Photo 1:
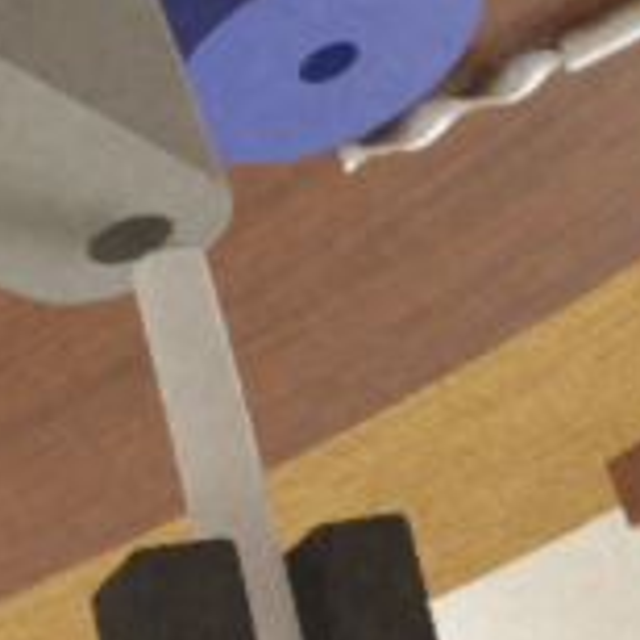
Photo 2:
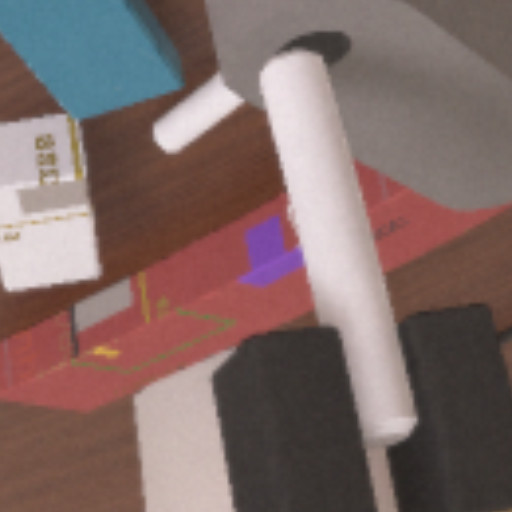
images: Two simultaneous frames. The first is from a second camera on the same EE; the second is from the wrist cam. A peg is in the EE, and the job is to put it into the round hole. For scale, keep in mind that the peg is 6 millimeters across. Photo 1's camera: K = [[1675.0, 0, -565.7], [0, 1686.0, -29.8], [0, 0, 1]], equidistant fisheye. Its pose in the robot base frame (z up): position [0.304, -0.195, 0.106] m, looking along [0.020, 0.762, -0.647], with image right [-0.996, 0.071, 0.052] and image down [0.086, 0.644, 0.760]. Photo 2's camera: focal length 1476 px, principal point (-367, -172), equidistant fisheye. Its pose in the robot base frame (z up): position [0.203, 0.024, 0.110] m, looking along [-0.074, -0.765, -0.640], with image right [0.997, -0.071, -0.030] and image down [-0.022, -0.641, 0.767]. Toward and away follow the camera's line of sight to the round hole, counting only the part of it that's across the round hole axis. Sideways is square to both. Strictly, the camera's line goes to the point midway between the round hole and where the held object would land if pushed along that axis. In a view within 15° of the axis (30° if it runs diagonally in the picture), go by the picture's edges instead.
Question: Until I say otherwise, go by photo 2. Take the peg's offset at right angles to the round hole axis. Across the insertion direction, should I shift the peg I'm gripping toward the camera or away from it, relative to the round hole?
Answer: I should shift it away from the camera.
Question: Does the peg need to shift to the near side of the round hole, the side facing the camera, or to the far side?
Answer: far
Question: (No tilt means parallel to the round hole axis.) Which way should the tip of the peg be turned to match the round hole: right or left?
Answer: Right
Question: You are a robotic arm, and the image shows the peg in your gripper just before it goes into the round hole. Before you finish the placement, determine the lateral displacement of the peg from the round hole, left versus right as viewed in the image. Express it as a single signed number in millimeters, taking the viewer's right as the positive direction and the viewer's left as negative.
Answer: -2.3 mm
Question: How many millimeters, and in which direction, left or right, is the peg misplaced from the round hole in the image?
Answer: 2.3 mm, left
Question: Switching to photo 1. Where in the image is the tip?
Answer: (165, 257)
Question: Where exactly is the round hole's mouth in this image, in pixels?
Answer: (130, 240)
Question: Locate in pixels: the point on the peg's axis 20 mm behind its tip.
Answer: (225, 490)
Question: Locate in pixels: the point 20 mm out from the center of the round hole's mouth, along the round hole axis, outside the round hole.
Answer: (199, 473)
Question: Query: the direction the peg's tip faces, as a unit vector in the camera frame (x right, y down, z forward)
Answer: [-0.01, -0.76, 0.64]
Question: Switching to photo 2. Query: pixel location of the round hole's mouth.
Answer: (312, 52)
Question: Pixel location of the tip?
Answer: (288, 61)
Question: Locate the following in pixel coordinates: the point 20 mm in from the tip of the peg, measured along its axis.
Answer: (343, 269)
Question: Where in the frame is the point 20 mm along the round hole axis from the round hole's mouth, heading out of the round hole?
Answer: (359, 257)
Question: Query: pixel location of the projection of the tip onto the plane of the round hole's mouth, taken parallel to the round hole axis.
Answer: (285, 48)
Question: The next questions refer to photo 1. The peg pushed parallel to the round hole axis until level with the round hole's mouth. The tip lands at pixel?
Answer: (161, 242)
